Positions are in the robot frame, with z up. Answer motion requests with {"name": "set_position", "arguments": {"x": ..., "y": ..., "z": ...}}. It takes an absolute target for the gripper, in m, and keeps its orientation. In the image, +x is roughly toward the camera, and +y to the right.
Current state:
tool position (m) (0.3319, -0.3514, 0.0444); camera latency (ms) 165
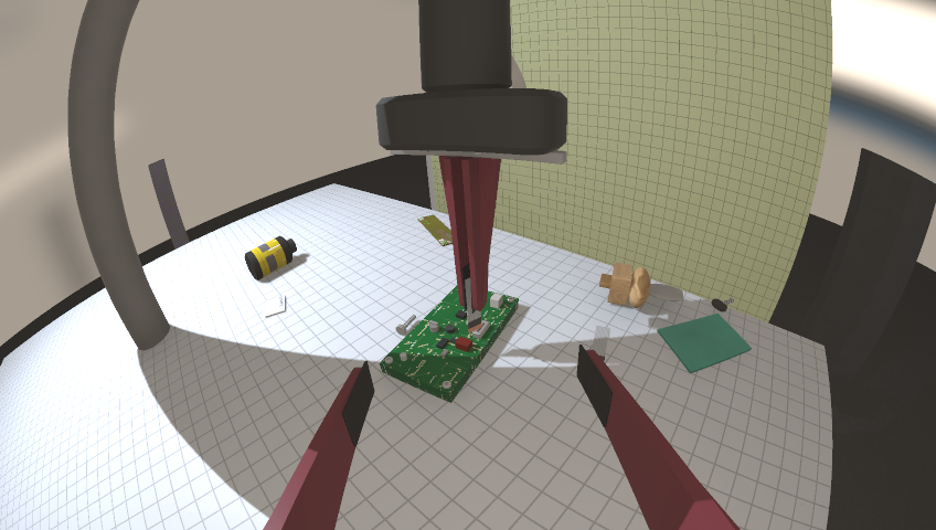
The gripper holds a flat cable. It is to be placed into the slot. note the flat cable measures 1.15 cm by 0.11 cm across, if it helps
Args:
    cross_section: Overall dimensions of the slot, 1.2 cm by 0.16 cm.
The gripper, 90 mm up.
{"name": "set_position", "arguments": {"x": 0.3319, "y": -0.3514, "z": 0.1344}}
